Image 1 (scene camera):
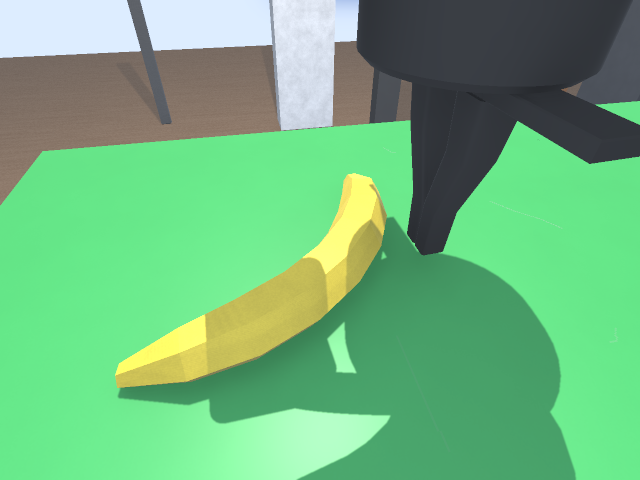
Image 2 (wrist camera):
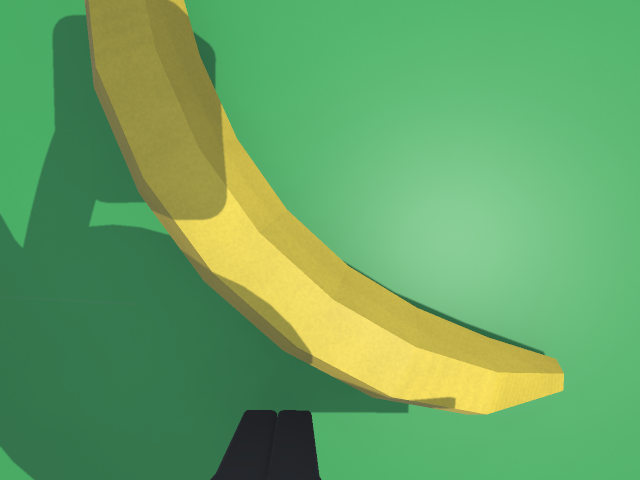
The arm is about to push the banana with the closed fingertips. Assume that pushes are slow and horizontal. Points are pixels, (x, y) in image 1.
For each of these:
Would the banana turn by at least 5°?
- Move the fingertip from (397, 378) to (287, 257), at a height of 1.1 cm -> Yes.
